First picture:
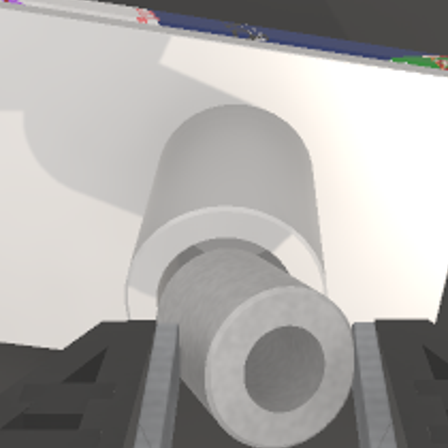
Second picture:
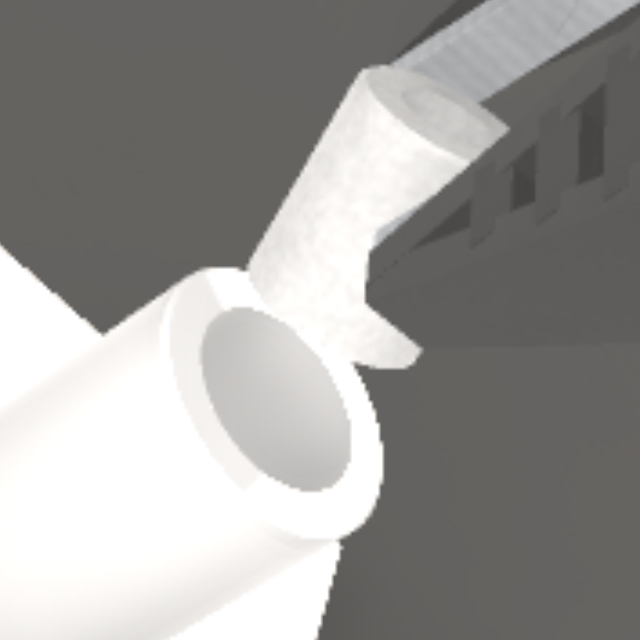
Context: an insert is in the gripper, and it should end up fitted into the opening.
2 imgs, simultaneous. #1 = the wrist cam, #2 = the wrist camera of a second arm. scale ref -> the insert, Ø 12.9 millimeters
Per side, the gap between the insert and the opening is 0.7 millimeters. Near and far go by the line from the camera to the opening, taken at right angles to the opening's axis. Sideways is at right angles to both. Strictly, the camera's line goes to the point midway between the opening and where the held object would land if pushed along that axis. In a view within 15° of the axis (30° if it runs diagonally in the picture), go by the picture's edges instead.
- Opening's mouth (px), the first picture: [226, 300]
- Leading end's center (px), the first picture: [223, 316]
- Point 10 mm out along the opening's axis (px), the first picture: [222, 356]
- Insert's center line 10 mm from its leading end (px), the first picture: [260, 348]
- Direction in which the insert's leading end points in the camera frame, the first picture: [-0.38, -0.04, 0.92]
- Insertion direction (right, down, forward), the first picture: [-0.03, -0.31, 0.95]
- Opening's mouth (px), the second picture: [277, 398]
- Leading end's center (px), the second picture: [332, 310]
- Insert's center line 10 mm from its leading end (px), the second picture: [405, 189]
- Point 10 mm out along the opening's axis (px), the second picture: [380, 332]
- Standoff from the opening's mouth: 9.0 mm
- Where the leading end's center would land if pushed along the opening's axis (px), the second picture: [241, 370]
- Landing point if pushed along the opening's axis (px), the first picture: [227, 269]
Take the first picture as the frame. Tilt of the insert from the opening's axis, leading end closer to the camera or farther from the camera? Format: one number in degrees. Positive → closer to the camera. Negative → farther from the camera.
-17
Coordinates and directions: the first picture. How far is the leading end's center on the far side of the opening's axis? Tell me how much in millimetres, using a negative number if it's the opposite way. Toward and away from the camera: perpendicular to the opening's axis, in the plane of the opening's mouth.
-3.5
